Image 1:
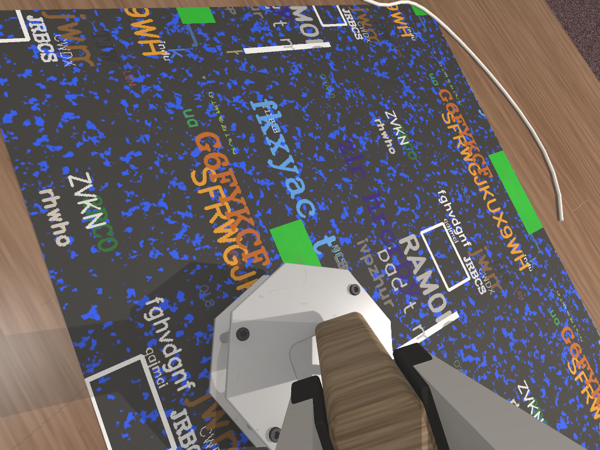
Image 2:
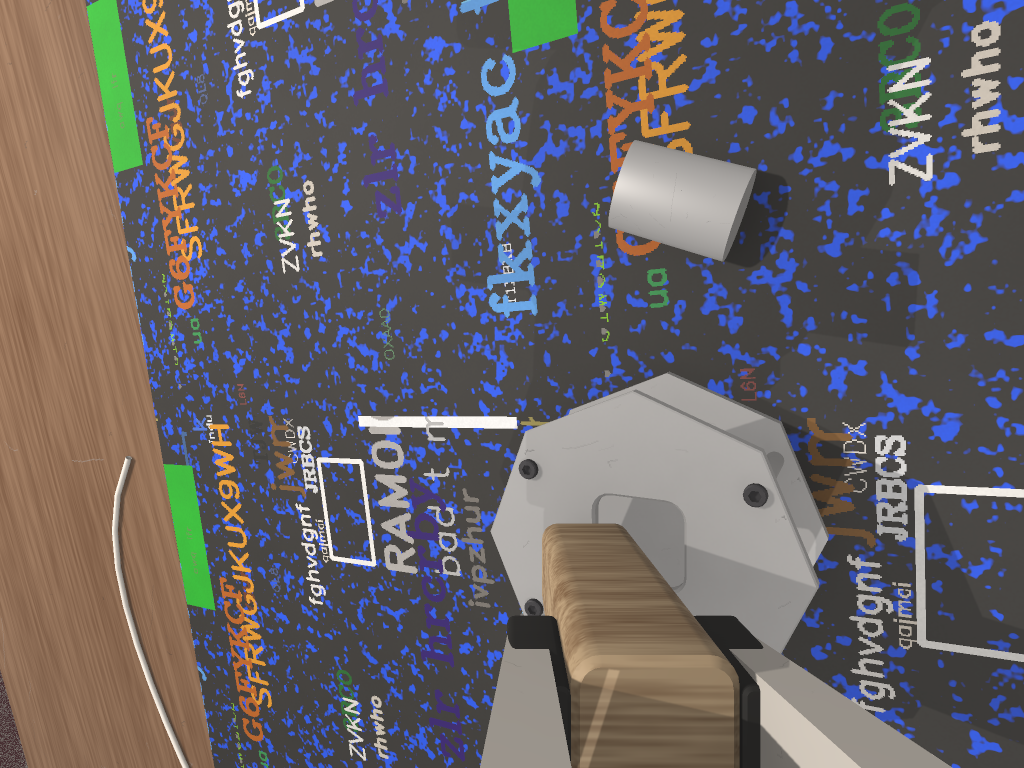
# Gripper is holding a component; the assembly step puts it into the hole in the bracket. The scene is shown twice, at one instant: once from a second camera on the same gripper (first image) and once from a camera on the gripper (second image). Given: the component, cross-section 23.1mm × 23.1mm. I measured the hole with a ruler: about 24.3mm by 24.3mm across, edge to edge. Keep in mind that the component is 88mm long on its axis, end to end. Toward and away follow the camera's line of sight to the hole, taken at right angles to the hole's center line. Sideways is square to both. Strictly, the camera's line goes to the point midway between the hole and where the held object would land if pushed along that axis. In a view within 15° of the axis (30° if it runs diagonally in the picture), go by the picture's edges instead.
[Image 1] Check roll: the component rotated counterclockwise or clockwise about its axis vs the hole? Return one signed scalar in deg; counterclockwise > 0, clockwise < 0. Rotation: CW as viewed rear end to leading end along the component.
0
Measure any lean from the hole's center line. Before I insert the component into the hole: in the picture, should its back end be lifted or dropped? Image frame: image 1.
Lifted
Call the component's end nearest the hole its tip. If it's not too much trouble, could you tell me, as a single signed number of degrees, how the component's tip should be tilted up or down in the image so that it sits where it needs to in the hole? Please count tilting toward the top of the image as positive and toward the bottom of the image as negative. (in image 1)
-18°
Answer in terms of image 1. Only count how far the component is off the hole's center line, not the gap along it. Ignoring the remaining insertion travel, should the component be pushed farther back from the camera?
No.
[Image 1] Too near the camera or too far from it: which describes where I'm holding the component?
Too far from it.
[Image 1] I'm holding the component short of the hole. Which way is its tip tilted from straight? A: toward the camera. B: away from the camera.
B
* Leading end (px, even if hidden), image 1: [344, 340]
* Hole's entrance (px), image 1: [319, 364]
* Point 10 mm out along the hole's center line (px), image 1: [330, 364]
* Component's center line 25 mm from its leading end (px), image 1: [351, 359]
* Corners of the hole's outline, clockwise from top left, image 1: [287, 348], [332, 328], [350, 379], [306, 403]
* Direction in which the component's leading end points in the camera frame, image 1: [0.00, 0.00, 1.00]
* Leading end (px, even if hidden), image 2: [585, 565]
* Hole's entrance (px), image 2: [637, 543]
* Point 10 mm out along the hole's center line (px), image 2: [625, 558]
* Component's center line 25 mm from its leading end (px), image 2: [597, 595]
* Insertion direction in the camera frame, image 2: [0.48, -0.16, 0.86]
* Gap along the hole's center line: 6.4 mm
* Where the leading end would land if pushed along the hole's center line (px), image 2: [594, 556]
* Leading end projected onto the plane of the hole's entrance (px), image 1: [337, 341]
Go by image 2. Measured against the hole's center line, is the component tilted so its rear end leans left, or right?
Right
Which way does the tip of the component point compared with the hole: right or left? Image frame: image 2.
Left
